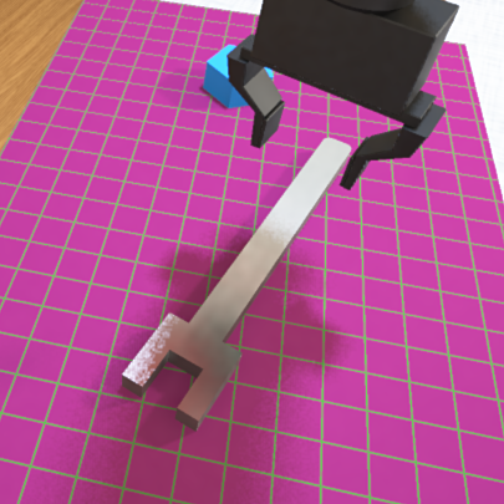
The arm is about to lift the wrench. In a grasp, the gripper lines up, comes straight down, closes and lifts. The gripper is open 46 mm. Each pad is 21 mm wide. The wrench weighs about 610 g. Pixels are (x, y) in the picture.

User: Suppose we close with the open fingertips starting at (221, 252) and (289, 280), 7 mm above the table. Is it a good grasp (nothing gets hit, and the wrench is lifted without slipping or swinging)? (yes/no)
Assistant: yes
